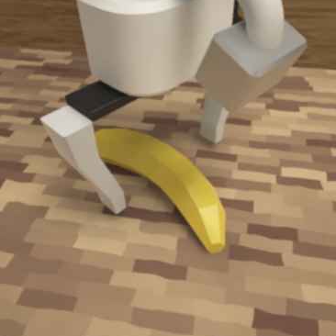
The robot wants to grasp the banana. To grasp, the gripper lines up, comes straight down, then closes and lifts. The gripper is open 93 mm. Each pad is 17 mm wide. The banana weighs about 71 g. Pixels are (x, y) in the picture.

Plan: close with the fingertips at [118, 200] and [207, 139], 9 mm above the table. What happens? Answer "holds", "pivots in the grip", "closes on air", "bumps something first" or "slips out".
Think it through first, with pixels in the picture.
Way in: clear.
The fingers overlap it by 18 mm from their tips.
Width at the pads: 31 mm
Once gripped, the pads press on it head-on.
Weight: about 71 g
Center of mass: [156, 169], 6 mm horizontally from the middle of where it's gripped
The pads can hold that.
Answer: holds
